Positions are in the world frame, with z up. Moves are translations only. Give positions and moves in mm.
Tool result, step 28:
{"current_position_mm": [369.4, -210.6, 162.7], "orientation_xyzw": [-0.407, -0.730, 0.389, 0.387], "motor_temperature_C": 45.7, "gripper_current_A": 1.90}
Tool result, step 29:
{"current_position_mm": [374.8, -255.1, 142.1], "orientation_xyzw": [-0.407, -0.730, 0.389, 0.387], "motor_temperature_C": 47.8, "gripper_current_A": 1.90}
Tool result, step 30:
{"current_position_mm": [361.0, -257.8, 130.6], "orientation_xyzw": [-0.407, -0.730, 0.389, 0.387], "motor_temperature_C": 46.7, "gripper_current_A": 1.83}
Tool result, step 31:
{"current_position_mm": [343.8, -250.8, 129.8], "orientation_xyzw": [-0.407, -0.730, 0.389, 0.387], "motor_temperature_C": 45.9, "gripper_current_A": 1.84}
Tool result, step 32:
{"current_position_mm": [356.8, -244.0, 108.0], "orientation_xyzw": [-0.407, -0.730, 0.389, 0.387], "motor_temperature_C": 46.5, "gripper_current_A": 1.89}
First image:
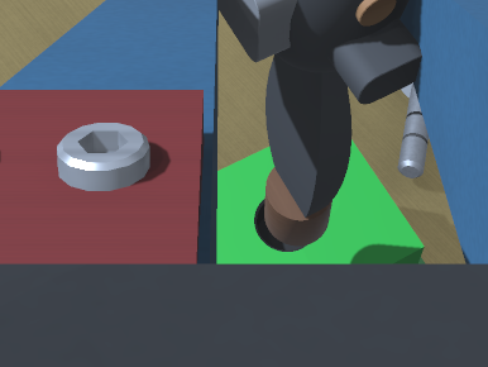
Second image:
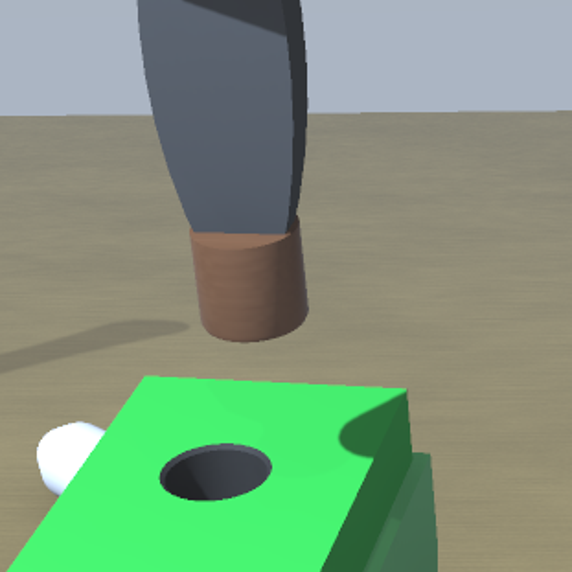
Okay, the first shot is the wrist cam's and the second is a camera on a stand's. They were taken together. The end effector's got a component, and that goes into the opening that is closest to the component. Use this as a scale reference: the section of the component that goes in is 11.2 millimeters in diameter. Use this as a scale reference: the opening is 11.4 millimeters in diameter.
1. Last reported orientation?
[-0.407, -0.730, 0.389, 0.387]
